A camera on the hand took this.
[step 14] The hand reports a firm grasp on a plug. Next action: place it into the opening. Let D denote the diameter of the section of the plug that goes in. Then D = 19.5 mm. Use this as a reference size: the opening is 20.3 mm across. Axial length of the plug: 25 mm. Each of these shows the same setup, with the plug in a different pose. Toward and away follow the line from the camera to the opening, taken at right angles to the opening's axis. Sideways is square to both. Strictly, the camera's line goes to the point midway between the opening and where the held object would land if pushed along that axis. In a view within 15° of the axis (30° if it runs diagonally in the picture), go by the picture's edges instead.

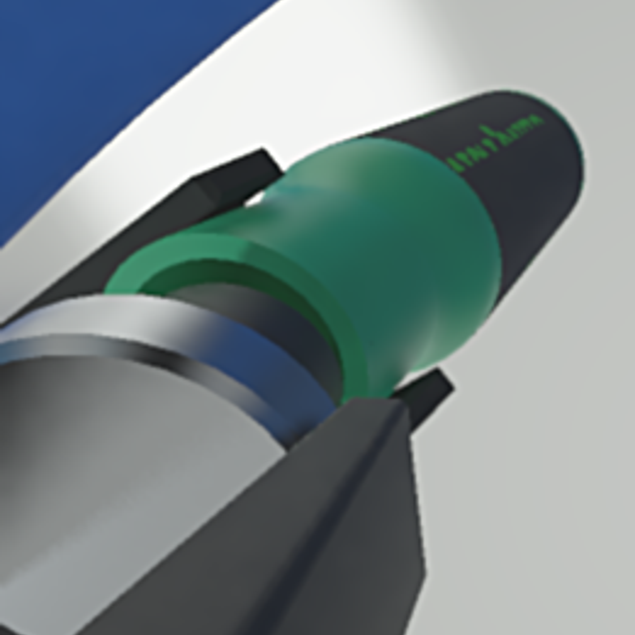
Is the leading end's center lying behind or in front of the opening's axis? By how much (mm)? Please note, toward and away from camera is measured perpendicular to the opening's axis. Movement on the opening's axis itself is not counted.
2.3 mm in front
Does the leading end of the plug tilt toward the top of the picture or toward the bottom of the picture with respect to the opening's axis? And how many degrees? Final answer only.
7 degrees up
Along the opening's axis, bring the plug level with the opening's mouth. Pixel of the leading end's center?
[261, 360]
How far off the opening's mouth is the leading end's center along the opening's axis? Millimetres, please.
5.0 mm

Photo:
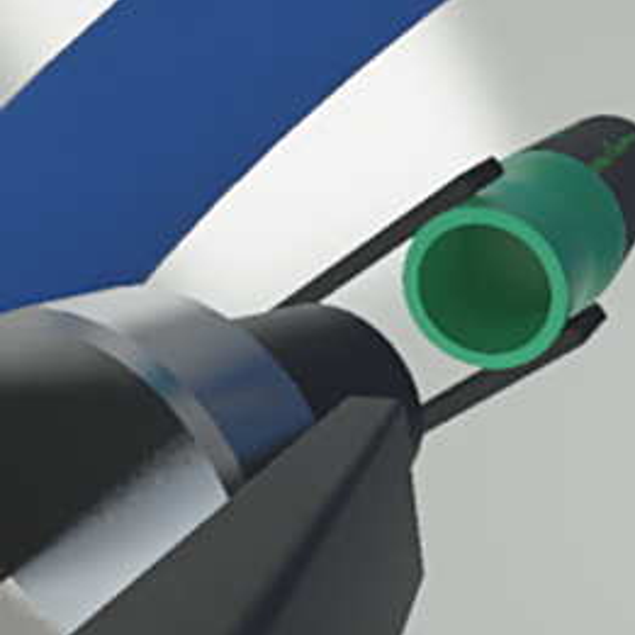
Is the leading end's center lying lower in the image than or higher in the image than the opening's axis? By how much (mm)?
5.2 mm higher
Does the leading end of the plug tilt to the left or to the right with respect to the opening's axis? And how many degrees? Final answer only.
18 degrees right
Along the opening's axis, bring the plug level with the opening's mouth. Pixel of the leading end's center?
[503, 256]
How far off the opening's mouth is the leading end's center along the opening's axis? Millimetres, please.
60.5 mm
